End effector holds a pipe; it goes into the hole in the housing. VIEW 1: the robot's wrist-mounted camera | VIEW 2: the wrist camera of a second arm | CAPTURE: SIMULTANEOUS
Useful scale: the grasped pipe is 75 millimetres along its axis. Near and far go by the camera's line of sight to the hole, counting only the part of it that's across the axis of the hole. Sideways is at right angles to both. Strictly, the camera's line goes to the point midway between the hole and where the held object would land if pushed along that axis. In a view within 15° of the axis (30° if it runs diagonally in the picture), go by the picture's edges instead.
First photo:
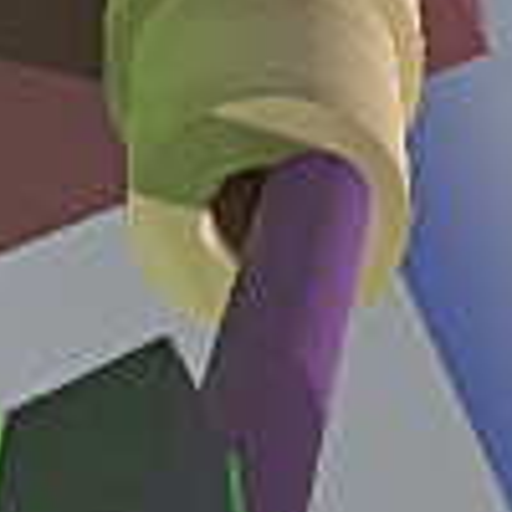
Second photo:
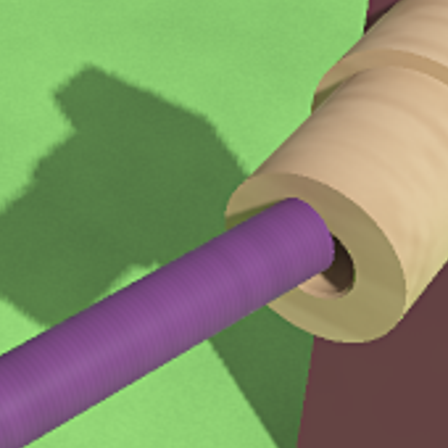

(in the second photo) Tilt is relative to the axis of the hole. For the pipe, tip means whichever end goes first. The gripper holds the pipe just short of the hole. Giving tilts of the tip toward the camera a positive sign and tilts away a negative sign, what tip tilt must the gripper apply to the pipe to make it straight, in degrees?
-6.1°

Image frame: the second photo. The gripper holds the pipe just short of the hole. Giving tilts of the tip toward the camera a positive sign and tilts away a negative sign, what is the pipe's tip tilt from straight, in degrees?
+6.1°

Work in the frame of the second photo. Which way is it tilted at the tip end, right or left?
right

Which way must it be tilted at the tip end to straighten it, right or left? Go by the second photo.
left

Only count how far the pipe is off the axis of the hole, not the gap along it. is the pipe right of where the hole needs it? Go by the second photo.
no

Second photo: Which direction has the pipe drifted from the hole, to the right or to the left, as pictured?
It has drifted to the left.

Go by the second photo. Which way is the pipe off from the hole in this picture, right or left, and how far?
Left, 2.1 mm

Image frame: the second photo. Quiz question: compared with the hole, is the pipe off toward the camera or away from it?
Toward it
